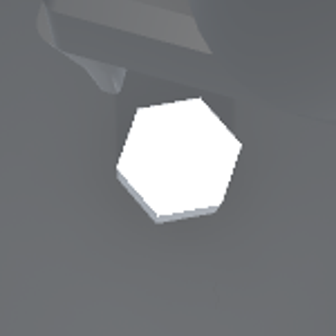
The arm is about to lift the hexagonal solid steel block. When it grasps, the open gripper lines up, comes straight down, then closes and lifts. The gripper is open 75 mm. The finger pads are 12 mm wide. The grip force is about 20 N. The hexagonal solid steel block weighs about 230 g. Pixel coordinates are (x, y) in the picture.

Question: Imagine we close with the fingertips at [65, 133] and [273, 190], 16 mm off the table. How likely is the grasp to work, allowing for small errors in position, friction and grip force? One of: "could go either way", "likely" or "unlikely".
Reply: likely
